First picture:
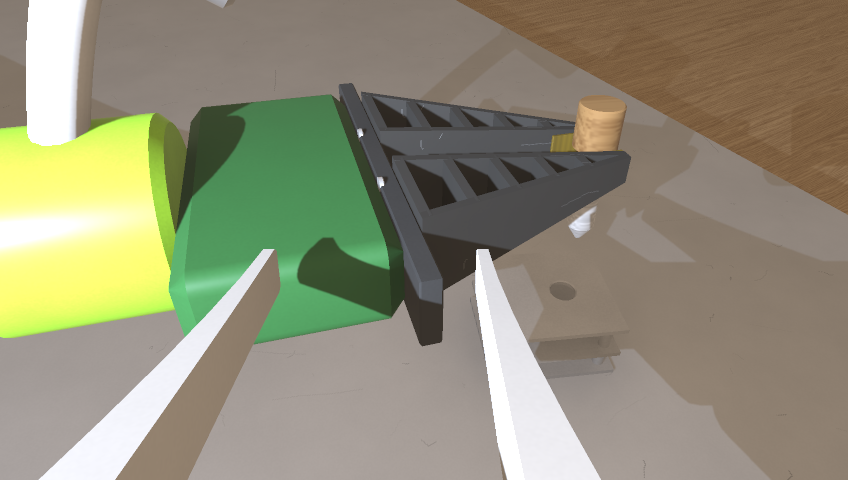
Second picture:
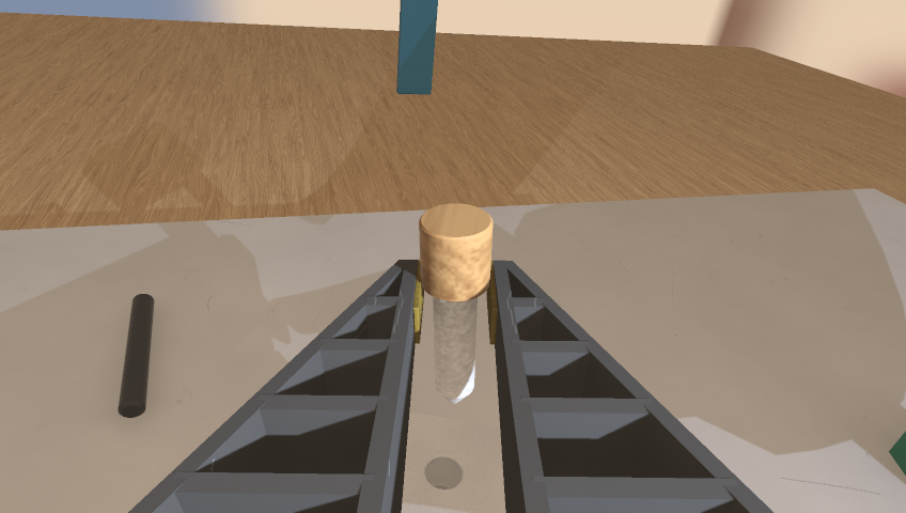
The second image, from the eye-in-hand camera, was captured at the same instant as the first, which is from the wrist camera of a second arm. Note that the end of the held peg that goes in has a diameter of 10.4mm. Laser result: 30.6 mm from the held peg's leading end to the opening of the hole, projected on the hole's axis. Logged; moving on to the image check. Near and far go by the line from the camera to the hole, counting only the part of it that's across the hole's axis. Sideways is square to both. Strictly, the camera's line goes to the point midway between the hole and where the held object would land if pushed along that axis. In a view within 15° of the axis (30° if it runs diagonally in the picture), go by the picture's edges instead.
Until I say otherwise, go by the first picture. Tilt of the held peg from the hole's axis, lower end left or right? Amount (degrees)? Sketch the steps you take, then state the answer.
Lower end at [577, 236]
50 mm back along its center line: [600, 117]
If it were straight, that would be at [607, 124]
The difference has a component of 8.5 px left
At about 3.03 px/mm, that's 8.5 / 3.03 = 2.8 mm
Its top leans asin(2.8 / 50) = 3° that way, so its lower end points right
=> right, 3°
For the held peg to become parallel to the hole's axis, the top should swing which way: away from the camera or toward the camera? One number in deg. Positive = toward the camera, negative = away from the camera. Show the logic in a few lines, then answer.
Lower end at [577, 236]
50 mm back along its center line: [600, 117]
If it were straight, that would be at [607, 124]
The difference has a component of 5.3 px away from the camera
At about 1.41 px/mm, that's 5.3 / 1.41 = 3.8 mm
Its top leans asin(3.8 / 50) = 4° that way, so its lower end points toward the camera
=> 4
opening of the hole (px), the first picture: [563, 290]
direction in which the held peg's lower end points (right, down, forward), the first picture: [0.00, 0.81, 0.59]
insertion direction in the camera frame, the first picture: [-0.03, 0.75, 0.66]
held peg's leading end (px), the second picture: [454, 400]
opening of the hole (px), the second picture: [444, 471]
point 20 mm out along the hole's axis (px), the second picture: [450, 426]
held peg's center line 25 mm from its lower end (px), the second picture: [455, 328]
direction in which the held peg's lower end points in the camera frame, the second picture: [0.00, 0.84, 0.54]
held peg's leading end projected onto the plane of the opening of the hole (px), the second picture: [444, 471]
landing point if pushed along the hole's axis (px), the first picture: [563, 290]
